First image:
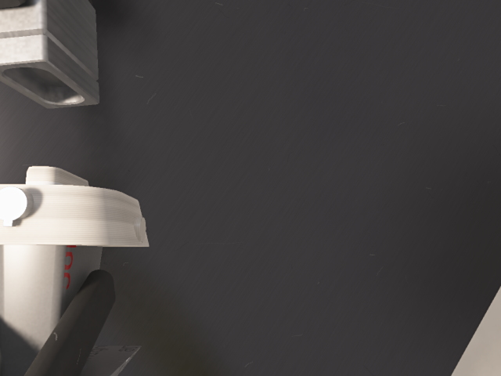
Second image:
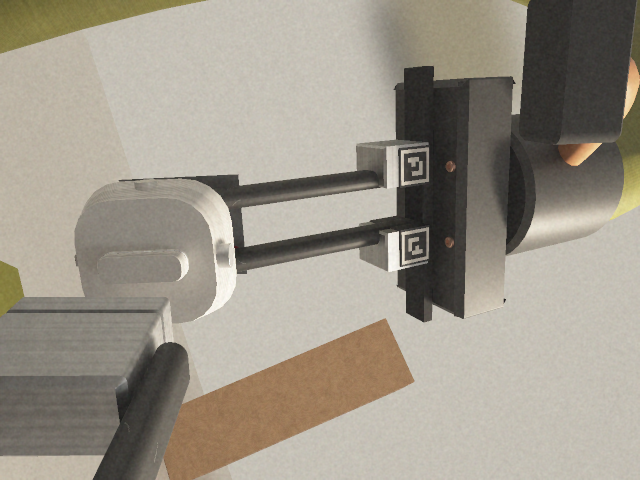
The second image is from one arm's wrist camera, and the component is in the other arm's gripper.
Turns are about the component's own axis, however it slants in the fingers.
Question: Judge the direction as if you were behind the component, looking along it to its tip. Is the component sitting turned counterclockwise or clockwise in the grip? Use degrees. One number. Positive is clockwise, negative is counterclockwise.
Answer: 0
